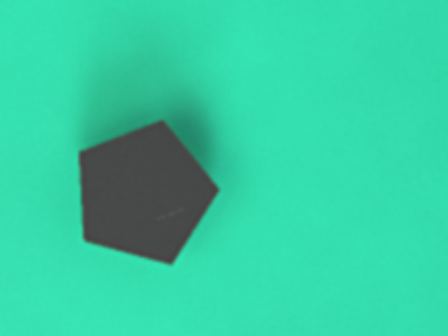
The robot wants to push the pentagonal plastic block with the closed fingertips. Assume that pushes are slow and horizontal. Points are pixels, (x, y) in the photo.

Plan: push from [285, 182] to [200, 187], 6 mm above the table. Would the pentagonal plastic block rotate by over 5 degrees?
No
